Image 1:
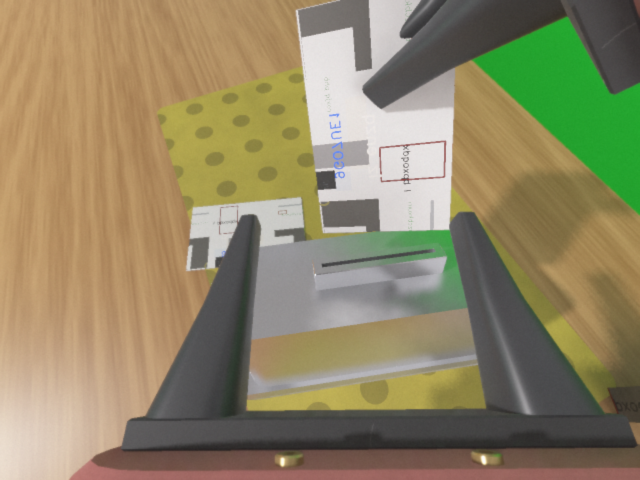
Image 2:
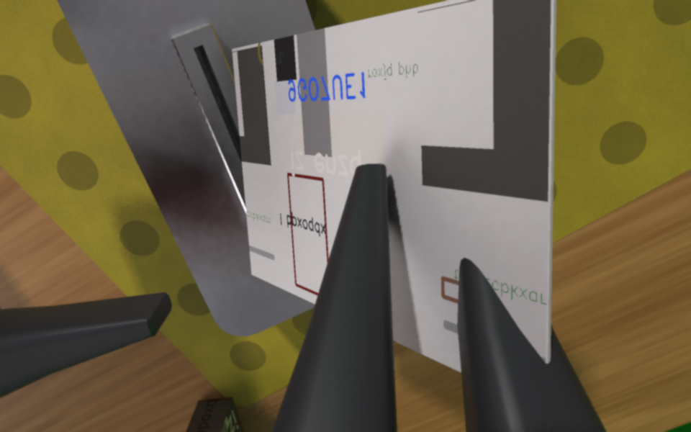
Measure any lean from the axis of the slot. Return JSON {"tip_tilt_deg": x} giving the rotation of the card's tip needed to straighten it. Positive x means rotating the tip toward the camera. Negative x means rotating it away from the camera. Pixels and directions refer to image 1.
{"tip_tilt_deg": -19}

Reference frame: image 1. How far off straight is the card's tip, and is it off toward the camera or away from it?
19°, toward the camera

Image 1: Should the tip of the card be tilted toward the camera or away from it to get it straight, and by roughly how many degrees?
Away from the camera, 19°

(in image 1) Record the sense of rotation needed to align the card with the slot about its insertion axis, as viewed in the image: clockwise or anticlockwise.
anticlockwise

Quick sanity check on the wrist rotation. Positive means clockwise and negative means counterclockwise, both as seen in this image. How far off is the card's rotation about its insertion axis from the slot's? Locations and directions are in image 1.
19°

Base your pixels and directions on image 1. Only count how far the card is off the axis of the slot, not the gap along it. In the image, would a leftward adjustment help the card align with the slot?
Yes

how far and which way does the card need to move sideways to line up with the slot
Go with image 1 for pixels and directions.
1 mm left

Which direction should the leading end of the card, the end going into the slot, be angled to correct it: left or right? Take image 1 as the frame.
left

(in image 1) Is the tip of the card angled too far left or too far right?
Too far right

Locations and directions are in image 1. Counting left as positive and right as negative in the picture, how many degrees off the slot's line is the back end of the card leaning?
7°

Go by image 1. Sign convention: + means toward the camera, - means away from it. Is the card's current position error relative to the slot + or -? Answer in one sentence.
The error is +.

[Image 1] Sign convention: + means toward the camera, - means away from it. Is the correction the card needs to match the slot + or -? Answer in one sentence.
The correction is -.

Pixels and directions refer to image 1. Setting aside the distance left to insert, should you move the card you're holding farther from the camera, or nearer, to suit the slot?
Farther
